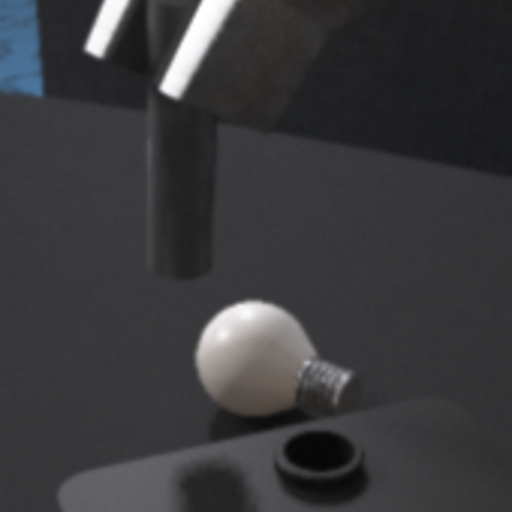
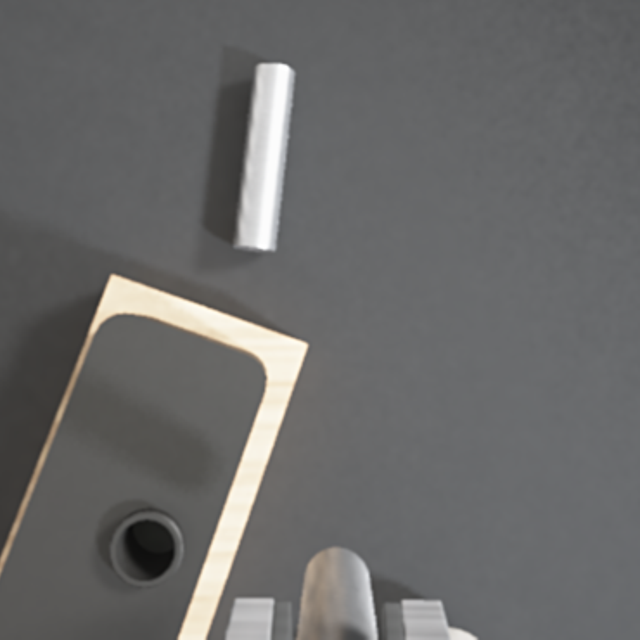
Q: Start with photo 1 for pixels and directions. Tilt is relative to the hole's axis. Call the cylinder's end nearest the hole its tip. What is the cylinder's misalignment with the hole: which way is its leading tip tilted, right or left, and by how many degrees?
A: Left, 3 degrees

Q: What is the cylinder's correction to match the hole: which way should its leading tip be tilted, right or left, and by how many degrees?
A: Right, 3 degrees

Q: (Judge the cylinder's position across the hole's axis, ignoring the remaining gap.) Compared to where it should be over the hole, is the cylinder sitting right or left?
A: left

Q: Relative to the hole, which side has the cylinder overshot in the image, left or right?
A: Left

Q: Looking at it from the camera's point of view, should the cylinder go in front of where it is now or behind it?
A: front

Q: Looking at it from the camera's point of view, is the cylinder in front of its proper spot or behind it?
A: behind

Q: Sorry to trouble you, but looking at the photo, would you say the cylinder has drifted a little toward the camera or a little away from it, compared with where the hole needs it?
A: away

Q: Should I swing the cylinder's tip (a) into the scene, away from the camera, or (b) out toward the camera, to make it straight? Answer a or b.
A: b
